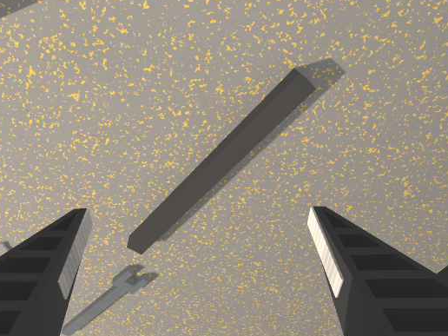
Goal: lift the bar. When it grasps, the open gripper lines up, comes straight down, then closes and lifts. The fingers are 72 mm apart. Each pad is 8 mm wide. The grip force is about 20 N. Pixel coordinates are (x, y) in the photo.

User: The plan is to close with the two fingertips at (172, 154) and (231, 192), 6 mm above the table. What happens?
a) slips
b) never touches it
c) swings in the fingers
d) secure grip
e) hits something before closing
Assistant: d
